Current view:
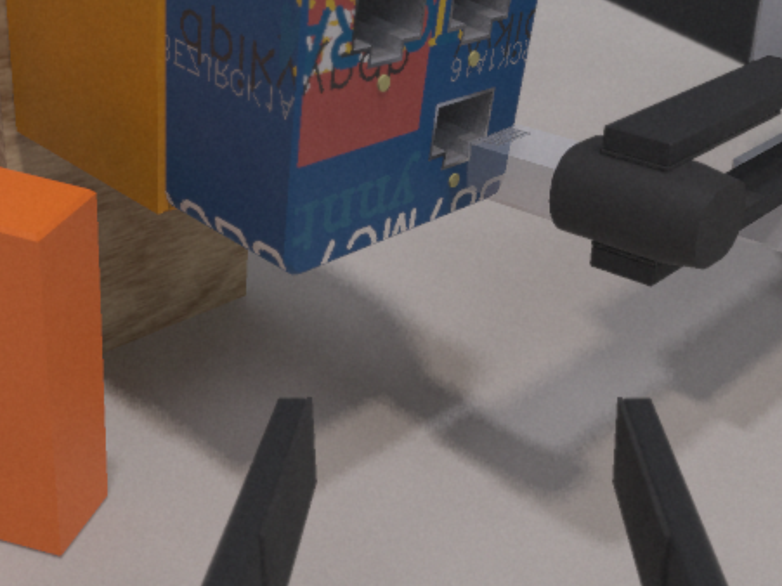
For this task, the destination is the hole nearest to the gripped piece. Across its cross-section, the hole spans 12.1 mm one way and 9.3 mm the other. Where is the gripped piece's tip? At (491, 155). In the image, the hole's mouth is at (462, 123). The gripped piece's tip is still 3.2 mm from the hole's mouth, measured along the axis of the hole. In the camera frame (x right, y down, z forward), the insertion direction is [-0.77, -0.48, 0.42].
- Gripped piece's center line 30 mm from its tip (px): (673, 210)
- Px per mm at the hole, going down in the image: 7.4
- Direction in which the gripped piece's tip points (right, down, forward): [-0.79, -0.37, 0.49]
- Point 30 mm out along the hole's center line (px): (639, 205)
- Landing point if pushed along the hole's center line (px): (474, 147)
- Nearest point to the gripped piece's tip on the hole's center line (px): (479, 131)

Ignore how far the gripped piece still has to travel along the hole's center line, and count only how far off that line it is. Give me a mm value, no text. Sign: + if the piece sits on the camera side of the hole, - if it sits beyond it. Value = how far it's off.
-5.5

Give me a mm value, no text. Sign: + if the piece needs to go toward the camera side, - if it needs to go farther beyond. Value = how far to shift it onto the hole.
5.5

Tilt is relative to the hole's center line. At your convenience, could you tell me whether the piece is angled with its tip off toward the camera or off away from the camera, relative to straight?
Away

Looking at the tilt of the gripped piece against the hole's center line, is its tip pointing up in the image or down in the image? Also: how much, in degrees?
Down, 6.9 degrees

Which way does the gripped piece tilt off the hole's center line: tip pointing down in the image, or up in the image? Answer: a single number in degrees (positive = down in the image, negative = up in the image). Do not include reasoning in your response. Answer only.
6.9
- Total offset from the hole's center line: 6.0 mm
